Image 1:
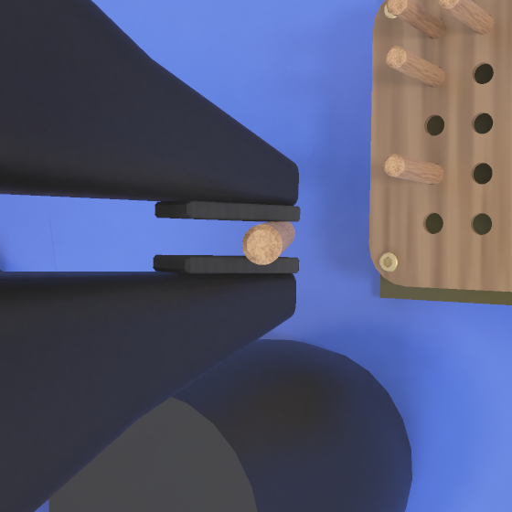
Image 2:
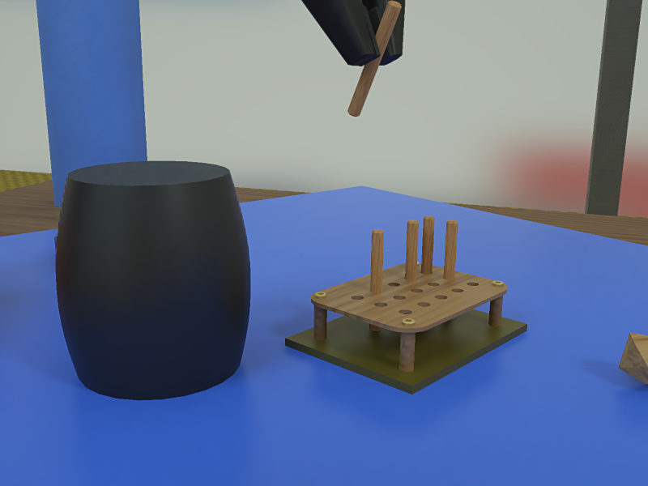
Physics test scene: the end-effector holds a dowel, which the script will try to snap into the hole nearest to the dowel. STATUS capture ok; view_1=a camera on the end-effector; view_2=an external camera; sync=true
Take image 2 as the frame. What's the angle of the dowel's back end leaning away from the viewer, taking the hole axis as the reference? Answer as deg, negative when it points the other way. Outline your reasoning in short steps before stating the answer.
If it were straight, the dowel would be seen about 86° from end-on
It's seen about 67° from end-on
Its back end leans 86 - 67 = 19° toward the viewer, so its tip points away from the viewer
Answer: -19

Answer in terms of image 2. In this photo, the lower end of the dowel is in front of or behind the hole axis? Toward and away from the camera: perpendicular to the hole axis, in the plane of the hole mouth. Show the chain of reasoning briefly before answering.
Image 2: tip at [353, 114], hole at [357, 297]
Image 1: tip at [280, 233], hole at [433, 223]
Let g be the gap along the axis, d the offset away from image 2's camera, and s the offset to the right in image 2
s ≈ -2.8 mm
In image 2 it looks 64.5 mm out along the axis: 0.95 g + 0.32 d = 64.5
In image 1 it looks 3.5 mm across the axis (down is positive): -0.72 d - 0.69 s = 3.5
Solving: g = 68.6 mm, d = -2.2 mm
Answer: In front

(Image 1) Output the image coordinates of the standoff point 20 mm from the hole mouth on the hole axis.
[400, 220]

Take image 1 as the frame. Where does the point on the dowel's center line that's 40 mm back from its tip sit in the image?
[262, 244]

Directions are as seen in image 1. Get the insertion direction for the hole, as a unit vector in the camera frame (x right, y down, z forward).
[0.49, 0.07, 0.87]

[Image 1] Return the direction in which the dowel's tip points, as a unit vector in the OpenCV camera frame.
[0.04, 0.02, 1.00]

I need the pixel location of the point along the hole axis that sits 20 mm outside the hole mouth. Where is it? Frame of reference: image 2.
[358, 246]

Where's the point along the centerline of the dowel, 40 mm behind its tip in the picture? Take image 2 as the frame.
[394, 5]

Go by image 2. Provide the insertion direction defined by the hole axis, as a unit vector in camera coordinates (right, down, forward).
[-0.01, 0.97, 0.26]

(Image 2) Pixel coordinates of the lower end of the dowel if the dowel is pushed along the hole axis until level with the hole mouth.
[349, 299]

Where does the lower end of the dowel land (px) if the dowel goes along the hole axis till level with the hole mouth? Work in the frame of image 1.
[429, 238]

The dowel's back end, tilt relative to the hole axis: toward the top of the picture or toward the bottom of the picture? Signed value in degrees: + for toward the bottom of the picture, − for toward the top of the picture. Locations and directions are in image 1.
1
